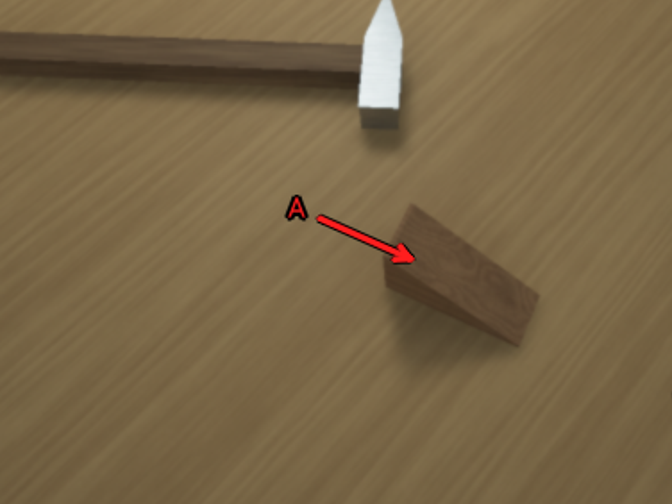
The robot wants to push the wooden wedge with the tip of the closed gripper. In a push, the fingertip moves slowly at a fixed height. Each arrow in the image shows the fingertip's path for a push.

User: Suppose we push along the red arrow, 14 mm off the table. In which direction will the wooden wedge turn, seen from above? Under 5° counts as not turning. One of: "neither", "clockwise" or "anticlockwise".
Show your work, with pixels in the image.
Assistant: The push goes from [319, 218] to [410, 258].
In the image, it goes mostly right.
The center of mass is at [445, 273].
The push's line passes through the center of mass.
Pushing right, through the center of mass, slides it with almost no turn.
Answer: neither
